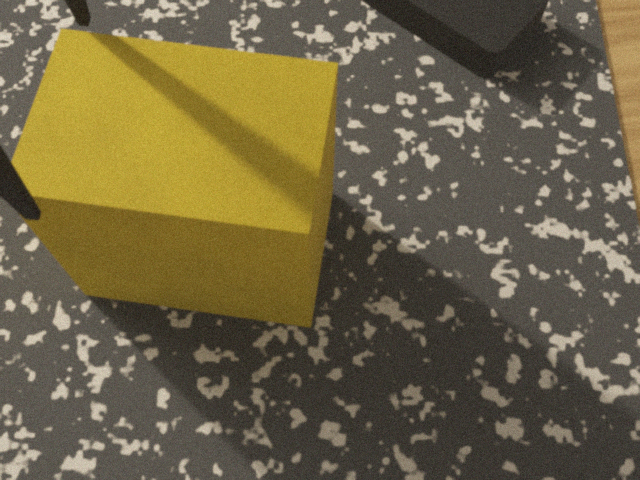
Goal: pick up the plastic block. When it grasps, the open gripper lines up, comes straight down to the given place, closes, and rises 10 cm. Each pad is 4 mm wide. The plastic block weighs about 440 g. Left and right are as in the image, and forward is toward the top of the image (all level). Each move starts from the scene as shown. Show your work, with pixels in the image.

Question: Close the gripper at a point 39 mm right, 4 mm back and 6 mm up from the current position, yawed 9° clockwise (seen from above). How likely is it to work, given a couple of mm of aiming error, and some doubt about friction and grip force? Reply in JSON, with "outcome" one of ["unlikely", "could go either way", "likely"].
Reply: Open fingertips: (145, 212) and (213, 25)
Their height above the table: 92 mm
Way in: clear.
Between the pads: nothing. They close 4 mm short of it.
Answer: {"outcome": "unlikely"}

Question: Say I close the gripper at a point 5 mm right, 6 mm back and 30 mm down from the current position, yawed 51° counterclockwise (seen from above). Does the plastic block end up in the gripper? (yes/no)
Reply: Open fingertips: (40, 118) and (168, 239)
Their height above the table: 57 mm
Way in: a finger hits the plastic block at (150, 205).
Answer: no

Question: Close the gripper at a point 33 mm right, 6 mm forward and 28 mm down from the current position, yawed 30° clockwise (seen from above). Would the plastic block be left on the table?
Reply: Open fingertips: (119, 216) and (242, 76)
Their height above the table: 59 mm
Way in: a finger hits the plastic block at (86, 176).
Answer: Yes.
